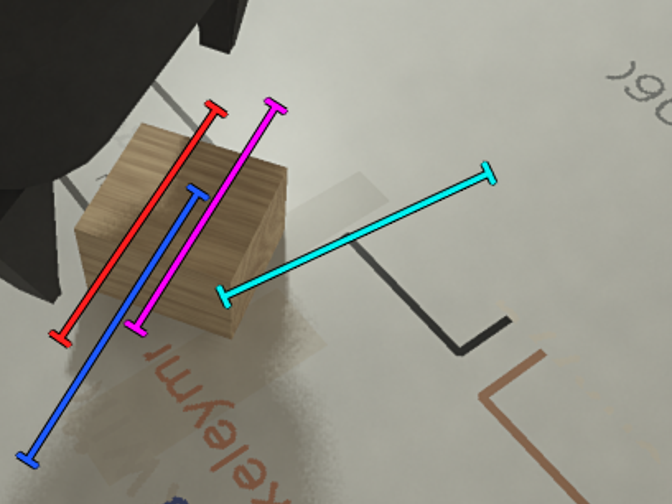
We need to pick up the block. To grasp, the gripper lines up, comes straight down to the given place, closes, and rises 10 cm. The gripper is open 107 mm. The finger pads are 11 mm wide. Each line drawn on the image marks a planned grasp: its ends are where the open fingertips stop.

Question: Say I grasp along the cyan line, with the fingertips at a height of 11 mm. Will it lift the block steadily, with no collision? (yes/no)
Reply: no
